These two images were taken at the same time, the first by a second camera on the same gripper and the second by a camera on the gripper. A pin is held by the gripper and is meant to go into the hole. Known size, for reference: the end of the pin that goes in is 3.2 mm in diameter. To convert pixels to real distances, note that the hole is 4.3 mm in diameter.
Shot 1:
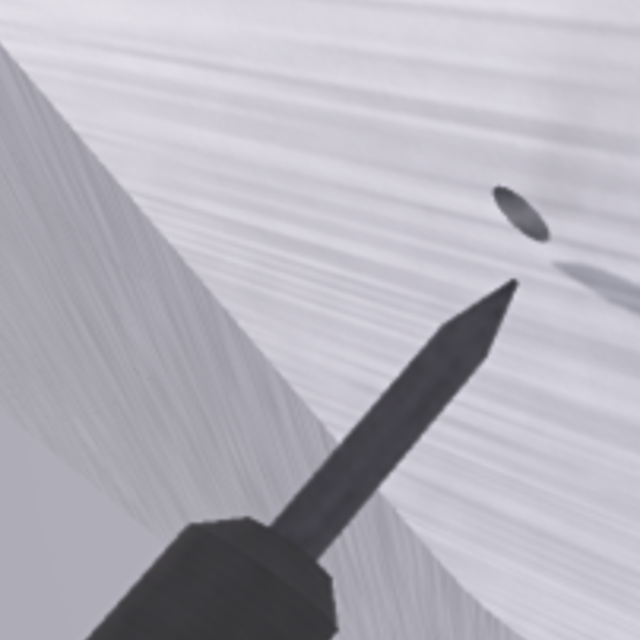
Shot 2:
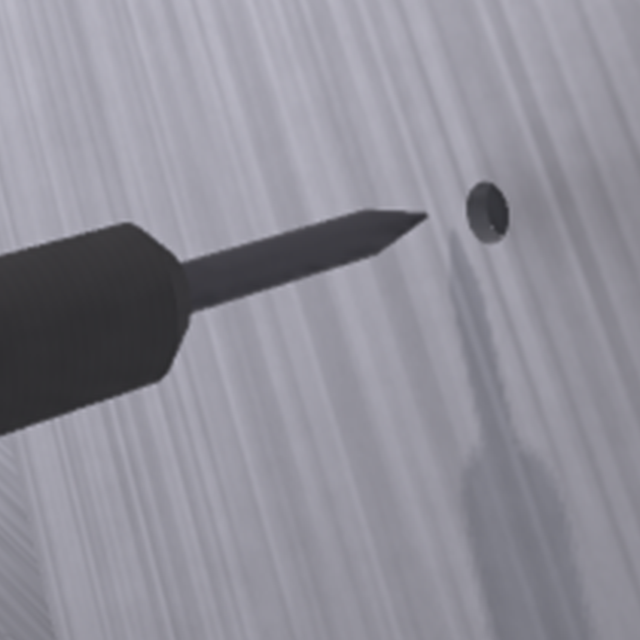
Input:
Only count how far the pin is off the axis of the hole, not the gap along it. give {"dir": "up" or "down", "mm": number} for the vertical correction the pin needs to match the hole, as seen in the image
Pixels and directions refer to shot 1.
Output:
{"dir": "up", "mm": 2}

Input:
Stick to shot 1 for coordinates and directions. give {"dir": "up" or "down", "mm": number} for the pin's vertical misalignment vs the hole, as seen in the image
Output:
{"dir": "down", "mm": 2}

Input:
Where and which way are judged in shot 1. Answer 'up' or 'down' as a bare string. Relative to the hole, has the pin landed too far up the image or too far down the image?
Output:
down

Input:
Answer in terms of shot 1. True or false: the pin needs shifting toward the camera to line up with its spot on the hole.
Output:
True

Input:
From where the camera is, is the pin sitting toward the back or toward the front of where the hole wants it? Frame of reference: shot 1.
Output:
back

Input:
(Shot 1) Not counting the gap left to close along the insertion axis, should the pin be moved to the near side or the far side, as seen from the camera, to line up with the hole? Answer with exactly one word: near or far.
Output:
near

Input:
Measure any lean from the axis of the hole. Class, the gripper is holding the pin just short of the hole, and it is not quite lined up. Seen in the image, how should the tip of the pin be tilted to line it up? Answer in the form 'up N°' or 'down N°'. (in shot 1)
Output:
down 6°

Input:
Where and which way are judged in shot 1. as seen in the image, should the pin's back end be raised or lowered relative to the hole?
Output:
it should be raised.
